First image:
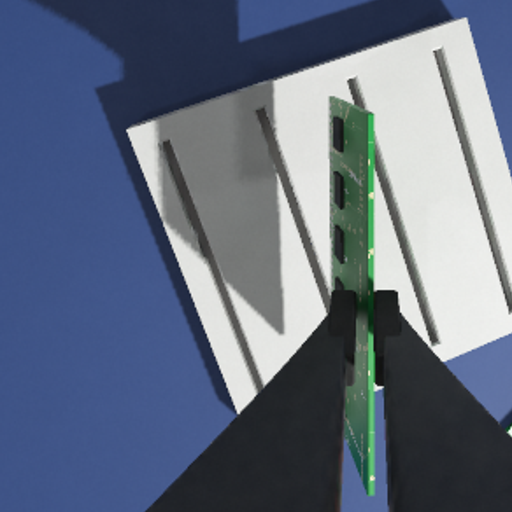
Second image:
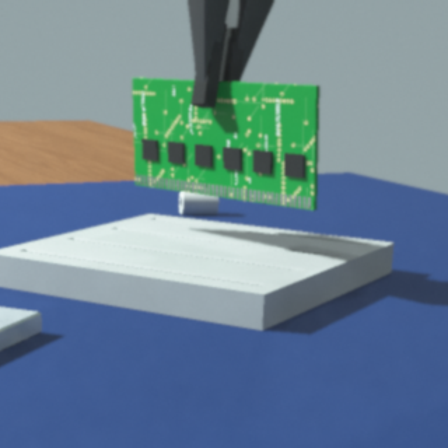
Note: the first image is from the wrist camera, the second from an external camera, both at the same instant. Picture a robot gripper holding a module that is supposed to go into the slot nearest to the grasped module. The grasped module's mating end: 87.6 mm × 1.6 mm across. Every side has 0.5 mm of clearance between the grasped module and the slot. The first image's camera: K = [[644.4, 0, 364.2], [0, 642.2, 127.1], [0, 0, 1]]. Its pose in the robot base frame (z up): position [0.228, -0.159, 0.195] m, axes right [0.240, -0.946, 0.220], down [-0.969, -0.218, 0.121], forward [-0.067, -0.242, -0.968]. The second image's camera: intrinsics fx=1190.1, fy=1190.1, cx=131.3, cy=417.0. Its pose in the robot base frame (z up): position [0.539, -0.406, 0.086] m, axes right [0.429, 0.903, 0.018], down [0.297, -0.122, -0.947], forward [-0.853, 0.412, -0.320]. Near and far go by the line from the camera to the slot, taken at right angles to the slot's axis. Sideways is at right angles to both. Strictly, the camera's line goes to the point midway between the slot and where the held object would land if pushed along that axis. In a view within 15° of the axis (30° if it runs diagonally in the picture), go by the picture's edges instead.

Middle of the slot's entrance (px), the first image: (309, 249)
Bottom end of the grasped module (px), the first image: (332, 255)
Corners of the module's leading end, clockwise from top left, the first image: (328, 104), (334, 104), (337, 395), (331, 396)
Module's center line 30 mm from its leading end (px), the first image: (361, 298)
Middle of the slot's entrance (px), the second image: (219, 241)
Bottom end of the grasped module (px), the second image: (219, 196)
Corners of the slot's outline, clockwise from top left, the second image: (115, 228), (119, 227), (335, 255), (331, 256)
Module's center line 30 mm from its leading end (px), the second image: (218, 107)
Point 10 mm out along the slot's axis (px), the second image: (221, 212)
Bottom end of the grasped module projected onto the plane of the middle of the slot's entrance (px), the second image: (217, 243)
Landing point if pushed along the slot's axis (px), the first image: (323, 238)
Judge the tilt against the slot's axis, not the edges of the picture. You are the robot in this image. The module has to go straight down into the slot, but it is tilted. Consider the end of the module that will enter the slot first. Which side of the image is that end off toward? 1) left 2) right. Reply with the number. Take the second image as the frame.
2
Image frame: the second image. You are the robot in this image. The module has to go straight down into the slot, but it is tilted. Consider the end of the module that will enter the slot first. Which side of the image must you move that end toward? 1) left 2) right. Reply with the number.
1
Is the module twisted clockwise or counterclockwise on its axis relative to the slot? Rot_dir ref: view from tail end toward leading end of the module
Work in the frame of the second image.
Clockwise
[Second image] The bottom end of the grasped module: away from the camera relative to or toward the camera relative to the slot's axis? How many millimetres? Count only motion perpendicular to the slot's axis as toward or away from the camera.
Toward, 5.3 mm
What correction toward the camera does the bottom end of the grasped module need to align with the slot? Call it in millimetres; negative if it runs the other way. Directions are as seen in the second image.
-5.3
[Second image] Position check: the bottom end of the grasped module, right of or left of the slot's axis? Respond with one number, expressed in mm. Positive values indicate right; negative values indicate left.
-0.9
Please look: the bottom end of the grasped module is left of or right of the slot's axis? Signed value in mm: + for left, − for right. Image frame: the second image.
0.9
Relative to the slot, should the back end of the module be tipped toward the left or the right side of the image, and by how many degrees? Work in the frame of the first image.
Toward the left side, 2 degrees
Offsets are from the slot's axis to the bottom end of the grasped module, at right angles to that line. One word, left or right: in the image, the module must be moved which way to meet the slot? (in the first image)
left
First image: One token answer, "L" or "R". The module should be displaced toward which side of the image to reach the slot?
L
